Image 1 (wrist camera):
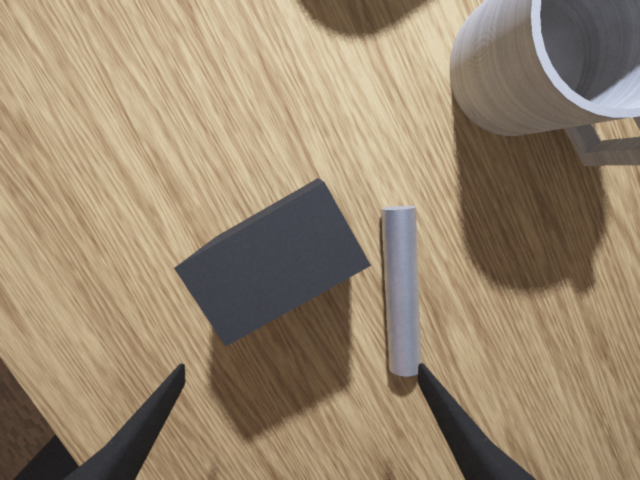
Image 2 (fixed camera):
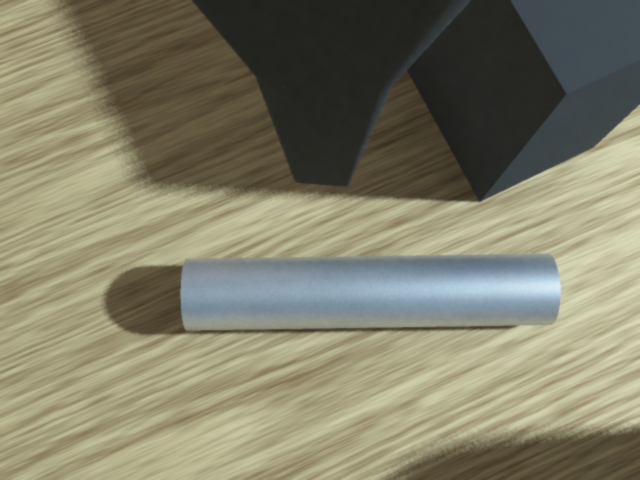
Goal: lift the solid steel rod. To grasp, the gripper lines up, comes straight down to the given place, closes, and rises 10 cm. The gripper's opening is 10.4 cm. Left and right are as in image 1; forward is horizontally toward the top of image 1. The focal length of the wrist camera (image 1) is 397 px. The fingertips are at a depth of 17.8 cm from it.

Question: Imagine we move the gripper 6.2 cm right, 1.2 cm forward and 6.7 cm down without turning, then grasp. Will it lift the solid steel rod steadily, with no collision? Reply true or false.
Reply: false

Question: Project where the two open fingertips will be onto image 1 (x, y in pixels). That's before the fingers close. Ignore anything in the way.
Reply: (319, 297) and (487, 298)

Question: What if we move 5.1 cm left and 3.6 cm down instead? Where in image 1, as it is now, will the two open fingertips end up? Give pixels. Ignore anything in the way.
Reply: (106, 340) and (304, 340)

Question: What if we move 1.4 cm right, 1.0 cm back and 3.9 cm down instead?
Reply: (234, 353) and (422, 353)
